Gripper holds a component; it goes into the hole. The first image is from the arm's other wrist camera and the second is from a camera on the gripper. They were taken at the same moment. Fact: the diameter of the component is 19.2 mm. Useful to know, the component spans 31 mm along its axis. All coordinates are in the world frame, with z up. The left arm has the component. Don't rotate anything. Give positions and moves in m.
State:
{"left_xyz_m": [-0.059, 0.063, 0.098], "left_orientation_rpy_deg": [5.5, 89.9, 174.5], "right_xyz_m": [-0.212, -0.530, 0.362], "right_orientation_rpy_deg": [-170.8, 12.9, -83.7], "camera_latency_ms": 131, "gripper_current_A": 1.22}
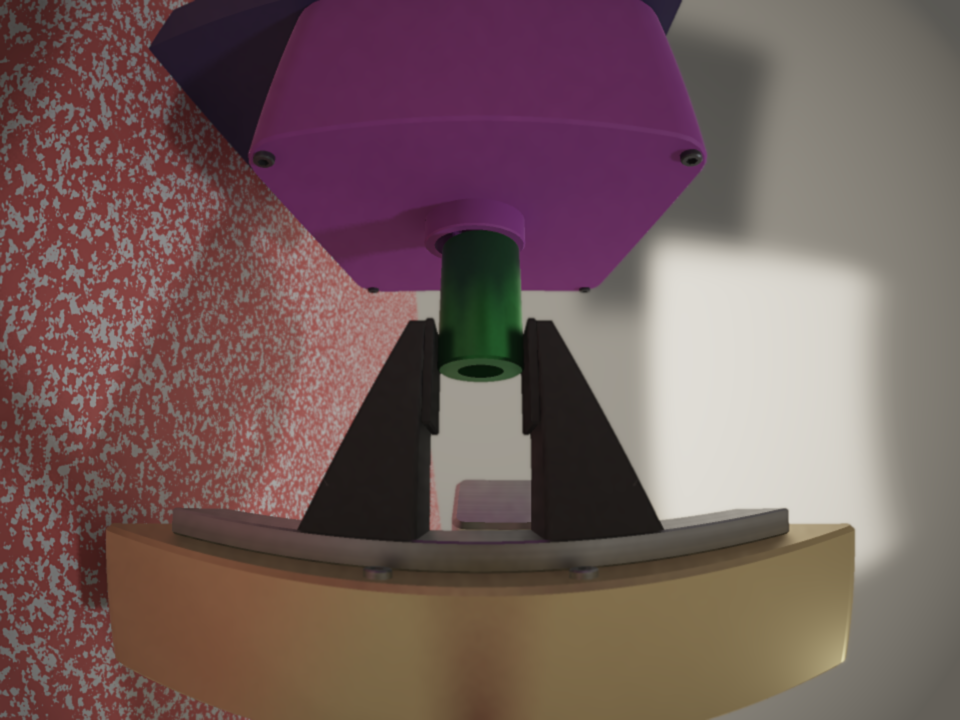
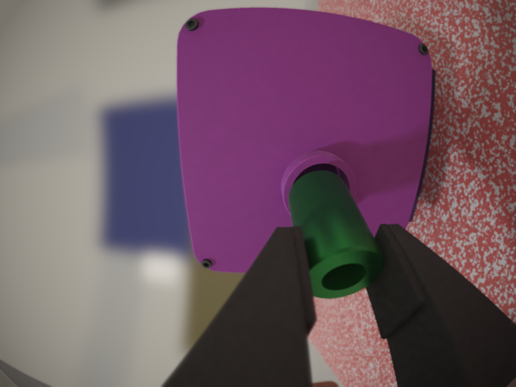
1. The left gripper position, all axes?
[-0.059, 0.063, 0.098]
